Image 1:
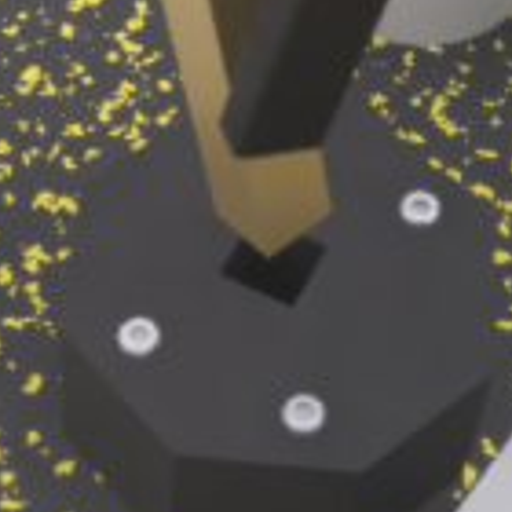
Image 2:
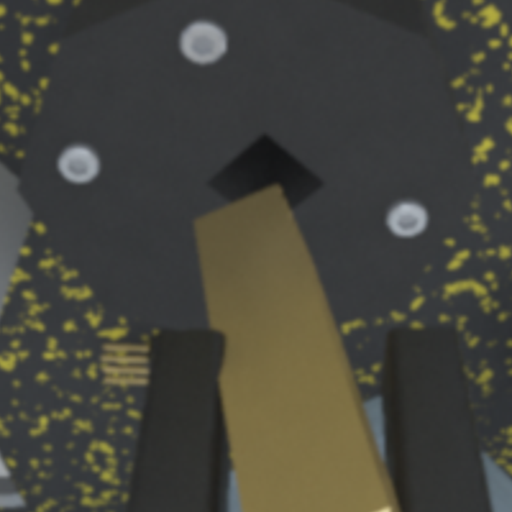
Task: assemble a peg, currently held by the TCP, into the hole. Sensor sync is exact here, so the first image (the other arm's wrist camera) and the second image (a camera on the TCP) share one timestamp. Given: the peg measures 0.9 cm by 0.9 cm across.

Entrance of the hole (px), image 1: (273, 260)
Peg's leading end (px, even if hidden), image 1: (274, 216)
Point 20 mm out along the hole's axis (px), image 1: (286, 156)
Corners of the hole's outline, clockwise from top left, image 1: (255, 214), (328, 247), (292, 307), (218, 273)
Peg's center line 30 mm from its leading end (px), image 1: (231, 22)
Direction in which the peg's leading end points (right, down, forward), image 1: [0.18, 0.65, 0.74]
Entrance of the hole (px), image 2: (265, 183)
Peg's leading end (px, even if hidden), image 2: (252, 235)
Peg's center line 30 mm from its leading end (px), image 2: (302, 423)
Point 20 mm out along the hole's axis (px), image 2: (260, 304)
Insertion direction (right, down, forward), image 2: [-0.01, -0.75, 0.66]
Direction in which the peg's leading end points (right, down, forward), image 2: [-0.17, -0.62, 0.76]
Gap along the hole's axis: 11 mm
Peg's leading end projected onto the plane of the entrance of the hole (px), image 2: (255, 175)
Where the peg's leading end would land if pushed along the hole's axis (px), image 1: (268, 269)
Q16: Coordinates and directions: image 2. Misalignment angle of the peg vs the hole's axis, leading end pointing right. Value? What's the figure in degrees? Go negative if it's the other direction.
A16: -8.7
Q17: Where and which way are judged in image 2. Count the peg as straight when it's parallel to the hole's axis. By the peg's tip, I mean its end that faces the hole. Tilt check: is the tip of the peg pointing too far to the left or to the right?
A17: left
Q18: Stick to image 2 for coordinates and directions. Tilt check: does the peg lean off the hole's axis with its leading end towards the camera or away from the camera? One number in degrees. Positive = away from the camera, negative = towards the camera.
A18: 10.3
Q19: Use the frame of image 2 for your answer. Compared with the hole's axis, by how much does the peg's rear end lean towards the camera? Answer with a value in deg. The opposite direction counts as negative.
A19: 10.3
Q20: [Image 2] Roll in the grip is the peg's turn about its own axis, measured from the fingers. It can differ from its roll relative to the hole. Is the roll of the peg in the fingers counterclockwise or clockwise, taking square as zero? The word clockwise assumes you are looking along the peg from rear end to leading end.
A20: Counterclockwise
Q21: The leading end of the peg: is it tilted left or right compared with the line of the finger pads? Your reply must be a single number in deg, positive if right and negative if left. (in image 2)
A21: -9.5
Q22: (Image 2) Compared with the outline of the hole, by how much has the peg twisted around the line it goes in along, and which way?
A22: Clockwise, 24.2°.
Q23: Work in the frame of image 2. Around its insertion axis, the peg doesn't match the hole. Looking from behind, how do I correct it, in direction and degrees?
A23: Counter-clockwise by 24.2°
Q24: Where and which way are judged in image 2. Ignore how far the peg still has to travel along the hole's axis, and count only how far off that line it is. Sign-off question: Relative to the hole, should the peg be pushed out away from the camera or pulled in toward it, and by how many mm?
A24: Out away from the camera, 1 mm
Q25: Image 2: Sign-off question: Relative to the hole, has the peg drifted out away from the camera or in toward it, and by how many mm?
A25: In toward the camera, 1 mm
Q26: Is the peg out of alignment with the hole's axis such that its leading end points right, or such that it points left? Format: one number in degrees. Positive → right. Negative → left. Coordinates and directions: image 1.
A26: 12.7
